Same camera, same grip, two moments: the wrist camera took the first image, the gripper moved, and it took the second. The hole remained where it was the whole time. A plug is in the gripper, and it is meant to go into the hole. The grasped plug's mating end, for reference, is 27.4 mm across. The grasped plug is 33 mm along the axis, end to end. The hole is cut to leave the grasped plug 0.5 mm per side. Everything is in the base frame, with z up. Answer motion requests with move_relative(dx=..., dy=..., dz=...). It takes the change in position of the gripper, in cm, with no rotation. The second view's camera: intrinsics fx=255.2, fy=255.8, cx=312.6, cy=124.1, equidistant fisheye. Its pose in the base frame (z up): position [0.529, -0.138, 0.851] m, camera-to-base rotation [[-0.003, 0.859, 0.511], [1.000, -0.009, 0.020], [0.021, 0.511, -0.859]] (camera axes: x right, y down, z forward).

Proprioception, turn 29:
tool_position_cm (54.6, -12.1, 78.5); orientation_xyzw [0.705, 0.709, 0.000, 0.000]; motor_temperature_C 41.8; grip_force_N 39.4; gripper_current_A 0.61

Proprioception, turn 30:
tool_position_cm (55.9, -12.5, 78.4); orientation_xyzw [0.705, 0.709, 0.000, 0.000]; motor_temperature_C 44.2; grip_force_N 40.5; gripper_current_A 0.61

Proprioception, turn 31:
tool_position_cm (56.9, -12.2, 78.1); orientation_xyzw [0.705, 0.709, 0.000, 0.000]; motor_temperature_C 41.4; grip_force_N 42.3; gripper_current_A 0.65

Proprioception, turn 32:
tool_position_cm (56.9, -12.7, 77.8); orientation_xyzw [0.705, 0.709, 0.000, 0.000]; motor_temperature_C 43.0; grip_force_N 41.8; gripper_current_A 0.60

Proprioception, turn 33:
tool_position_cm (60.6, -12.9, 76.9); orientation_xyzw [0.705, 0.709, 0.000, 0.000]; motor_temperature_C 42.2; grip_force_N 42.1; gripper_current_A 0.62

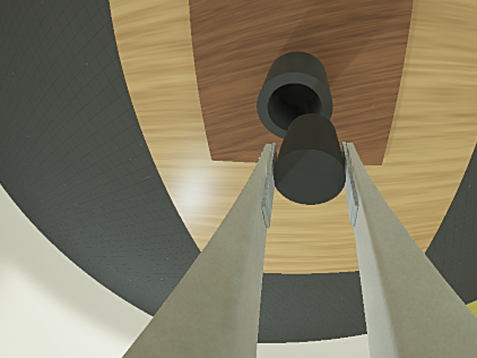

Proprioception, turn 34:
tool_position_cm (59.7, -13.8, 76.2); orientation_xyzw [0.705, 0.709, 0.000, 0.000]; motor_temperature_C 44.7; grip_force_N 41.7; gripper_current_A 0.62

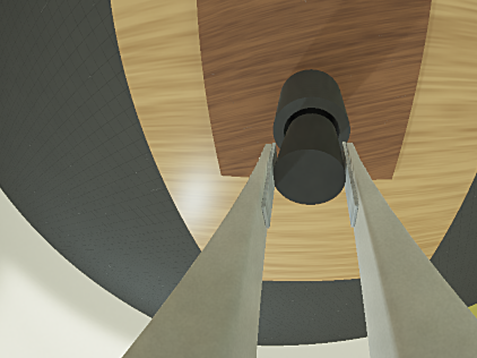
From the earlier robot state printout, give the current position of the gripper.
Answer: (59.7, -13.8, 76.2)
